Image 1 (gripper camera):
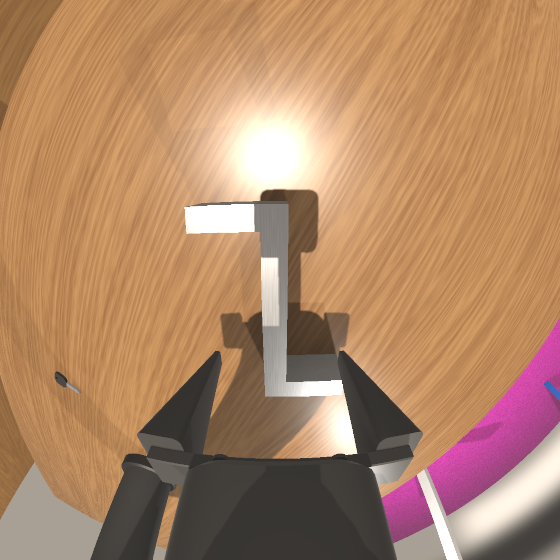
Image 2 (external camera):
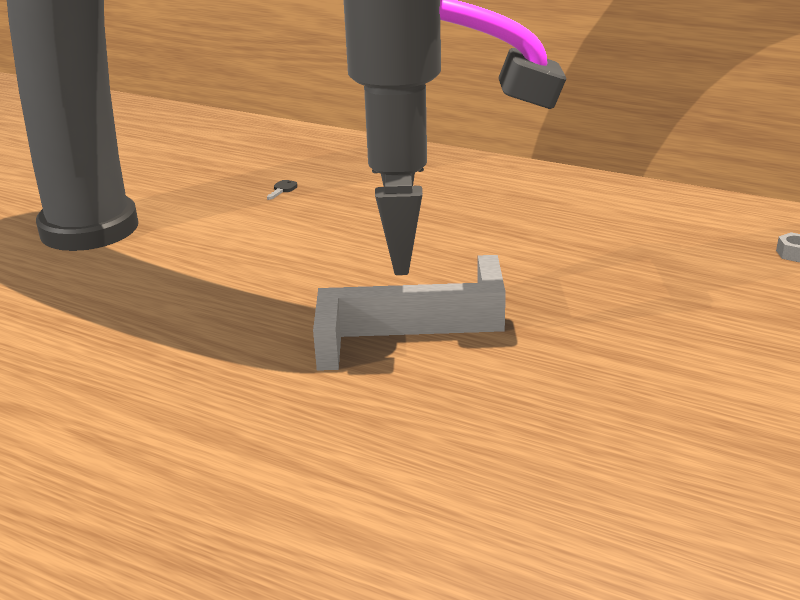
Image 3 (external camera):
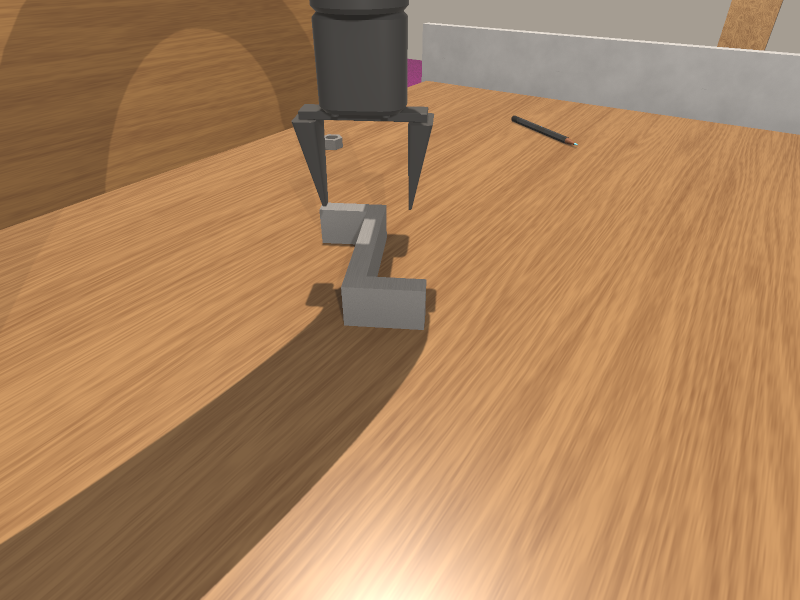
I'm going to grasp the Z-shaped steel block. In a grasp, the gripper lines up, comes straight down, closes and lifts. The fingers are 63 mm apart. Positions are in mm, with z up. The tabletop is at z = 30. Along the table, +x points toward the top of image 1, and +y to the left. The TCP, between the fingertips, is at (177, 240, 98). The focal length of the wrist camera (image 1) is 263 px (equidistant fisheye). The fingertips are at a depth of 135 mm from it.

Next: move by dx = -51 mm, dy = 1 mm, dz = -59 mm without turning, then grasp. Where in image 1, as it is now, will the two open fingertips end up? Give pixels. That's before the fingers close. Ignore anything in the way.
(240, 364) and (316, 363)

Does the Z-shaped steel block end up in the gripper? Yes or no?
No

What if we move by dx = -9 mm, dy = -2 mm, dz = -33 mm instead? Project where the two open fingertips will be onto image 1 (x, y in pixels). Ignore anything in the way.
(234, 339) and (329, 339)

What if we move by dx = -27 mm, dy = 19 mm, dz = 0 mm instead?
(195, 390) and (300, 393)

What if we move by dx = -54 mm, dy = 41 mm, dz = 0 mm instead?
(173, 414) and (264, 421)

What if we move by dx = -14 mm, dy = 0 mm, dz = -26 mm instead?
(231, 350) and (328, 349)
